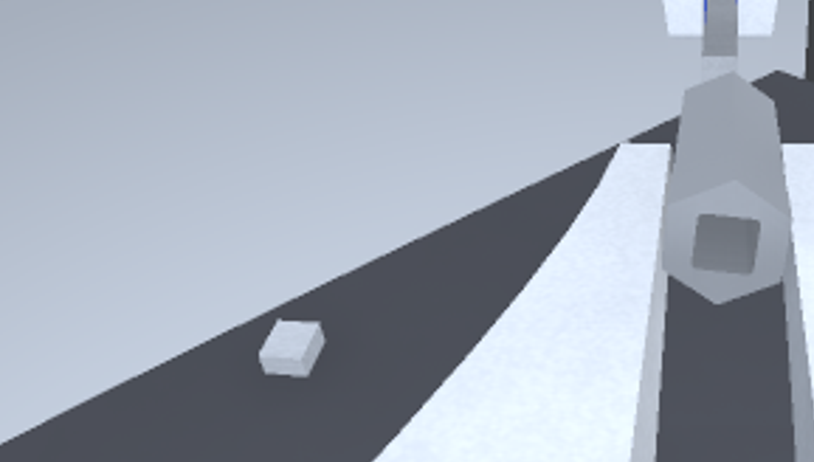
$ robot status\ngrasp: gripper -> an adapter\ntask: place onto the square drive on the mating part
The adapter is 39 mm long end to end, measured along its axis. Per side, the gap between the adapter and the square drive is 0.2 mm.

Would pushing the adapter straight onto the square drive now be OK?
No. Turn the adapter 7° counterclockwise, as seen from its back end. Move the adapter 1 mm left and 1 mm toward the camera. Then push it straight on.
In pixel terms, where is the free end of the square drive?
(719, 74)
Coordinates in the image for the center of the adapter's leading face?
(726, 119)
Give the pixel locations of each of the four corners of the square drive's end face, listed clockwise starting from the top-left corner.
(701, 56), (738, 56), (738, 92), (701, 92)
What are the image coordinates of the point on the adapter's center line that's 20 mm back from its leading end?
(725, 172)
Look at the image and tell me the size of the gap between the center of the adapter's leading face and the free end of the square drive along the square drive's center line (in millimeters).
22 mm
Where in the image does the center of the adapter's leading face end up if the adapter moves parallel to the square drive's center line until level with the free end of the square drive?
(726, 77)
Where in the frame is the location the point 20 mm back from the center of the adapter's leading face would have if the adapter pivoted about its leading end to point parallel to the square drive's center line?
(725, 171)
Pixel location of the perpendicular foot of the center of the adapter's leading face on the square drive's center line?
(718, 115)
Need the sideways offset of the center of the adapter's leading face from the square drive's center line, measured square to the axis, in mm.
1 mm
